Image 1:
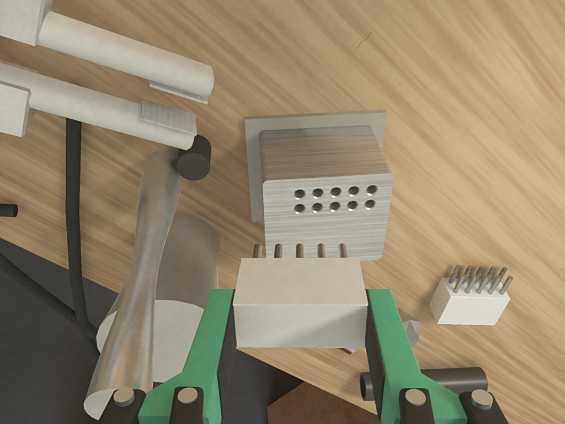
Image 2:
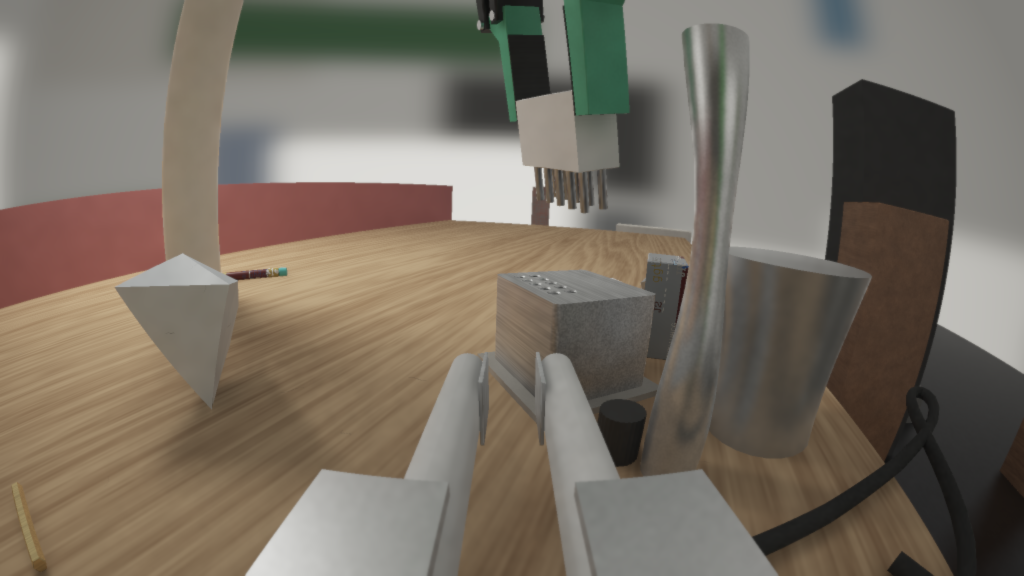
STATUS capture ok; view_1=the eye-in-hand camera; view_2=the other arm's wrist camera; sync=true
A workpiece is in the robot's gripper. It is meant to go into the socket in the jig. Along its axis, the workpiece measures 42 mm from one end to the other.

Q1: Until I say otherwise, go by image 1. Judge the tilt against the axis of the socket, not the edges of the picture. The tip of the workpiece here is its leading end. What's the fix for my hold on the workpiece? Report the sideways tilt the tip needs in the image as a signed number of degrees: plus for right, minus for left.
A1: -4°

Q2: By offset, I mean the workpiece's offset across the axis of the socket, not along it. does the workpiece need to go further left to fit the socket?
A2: no

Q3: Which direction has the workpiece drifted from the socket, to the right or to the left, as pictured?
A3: It has drifted to the left.

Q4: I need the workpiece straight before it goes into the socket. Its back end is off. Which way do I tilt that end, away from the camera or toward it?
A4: Away from the camera.

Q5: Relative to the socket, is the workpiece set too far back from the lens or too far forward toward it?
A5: Too far forward toward the lens, 5.0 mm.

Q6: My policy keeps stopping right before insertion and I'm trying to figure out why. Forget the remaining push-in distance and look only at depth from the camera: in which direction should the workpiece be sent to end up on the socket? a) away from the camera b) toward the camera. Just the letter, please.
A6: a

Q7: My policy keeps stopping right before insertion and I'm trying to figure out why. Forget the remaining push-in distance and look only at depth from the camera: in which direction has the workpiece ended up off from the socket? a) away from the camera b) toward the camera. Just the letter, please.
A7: b
